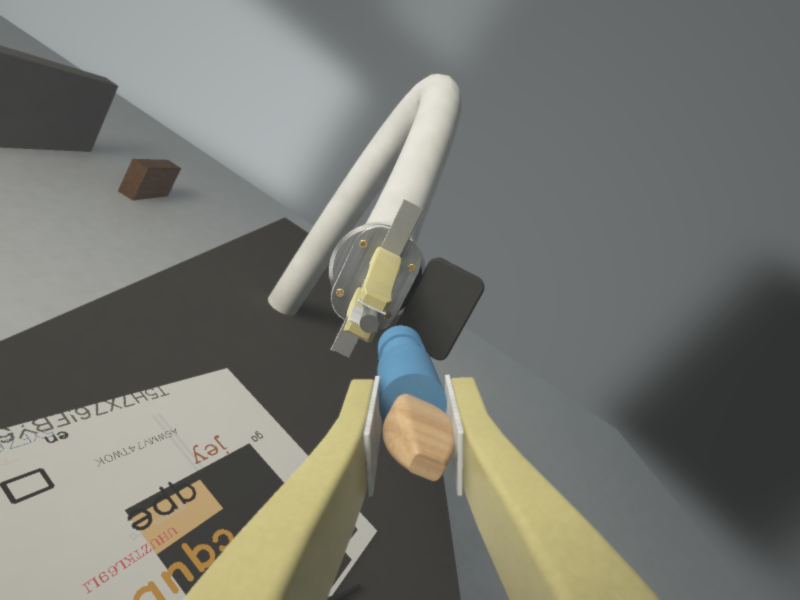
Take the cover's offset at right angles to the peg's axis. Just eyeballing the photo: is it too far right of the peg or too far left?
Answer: It's too far right.
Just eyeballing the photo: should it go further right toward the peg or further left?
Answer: It should go further left.
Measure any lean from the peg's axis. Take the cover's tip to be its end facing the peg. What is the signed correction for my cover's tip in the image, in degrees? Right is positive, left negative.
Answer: 3°
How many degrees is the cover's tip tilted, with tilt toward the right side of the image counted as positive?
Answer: -3°
